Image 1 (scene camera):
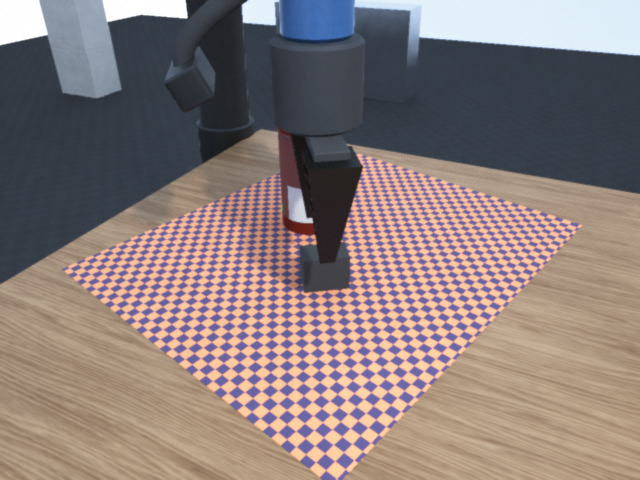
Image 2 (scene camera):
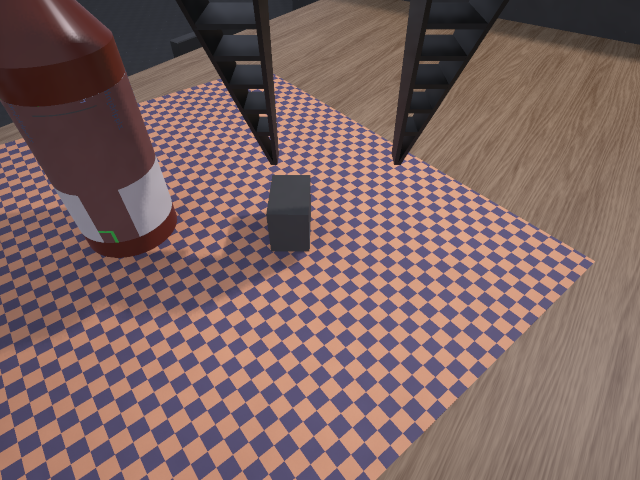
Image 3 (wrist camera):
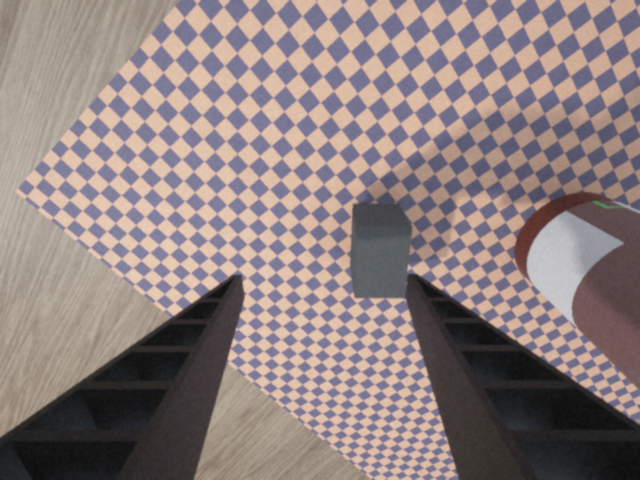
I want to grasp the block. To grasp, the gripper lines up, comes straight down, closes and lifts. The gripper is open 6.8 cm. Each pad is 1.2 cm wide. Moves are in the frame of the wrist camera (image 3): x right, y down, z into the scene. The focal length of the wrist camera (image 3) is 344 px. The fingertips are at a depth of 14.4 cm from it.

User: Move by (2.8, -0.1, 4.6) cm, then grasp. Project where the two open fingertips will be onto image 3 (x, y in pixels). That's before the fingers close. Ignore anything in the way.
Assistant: (312, 273) and (435, 272)

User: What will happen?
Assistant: It's held firmly, and lifts cleanly.
